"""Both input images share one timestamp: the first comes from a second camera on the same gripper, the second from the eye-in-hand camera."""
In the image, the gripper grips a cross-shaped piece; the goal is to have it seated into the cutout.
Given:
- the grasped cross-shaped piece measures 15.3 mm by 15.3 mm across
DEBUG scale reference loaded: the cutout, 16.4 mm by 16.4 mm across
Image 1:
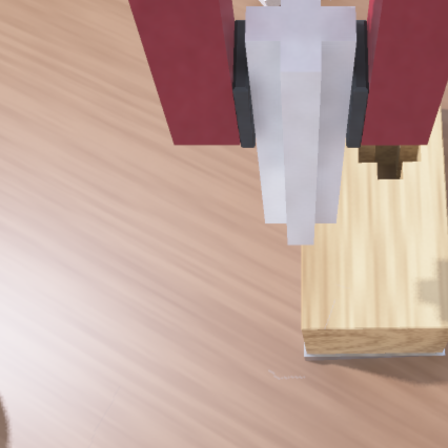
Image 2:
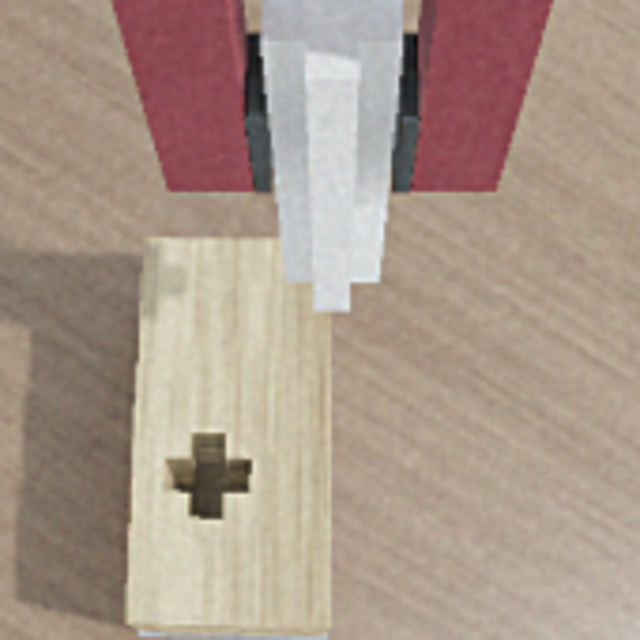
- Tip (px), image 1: (300, 211)
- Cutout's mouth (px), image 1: (389, 150)
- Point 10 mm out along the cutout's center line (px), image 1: (391, 133)
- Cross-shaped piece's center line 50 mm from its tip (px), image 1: (300, 100)
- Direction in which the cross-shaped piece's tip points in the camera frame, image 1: [0.00, 0.34, 0.94]
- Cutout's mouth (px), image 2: (207, 475)
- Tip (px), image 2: (332, 266)
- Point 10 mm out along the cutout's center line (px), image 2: (203, 464)
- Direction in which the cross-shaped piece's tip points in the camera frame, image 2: [0.00, 0.34, 0.94]
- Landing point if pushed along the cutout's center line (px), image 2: (323, 328)
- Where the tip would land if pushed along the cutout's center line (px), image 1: (307, 257)
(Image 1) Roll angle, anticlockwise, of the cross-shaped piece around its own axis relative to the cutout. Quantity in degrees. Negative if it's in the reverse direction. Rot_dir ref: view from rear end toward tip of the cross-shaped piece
0
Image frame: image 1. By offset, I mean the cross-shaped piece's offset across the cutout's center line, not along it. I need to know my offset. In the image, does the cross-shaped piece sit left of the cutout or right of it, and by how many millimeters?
Left of it, 20.8 mm
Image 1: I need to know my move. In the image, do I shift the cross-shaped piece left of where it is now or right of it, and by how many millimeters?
Right of it, 20.8 mm
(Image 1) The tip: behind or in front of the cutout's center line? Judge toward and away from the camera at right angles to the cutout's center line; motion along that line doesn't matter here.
In front
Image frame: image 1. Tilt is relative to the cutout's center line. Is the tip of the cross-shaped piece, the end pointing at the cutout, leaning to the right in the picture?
No
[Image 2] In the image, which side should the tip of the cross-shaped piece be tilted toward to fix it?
Left
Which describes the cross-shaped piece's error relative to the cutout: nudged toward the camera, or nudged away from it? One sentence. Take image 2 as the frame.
It's nudged away from the camera.
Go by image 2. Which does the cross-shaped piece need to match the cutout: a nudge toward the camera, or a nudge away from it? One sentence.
It needs a nudge toward the camera.
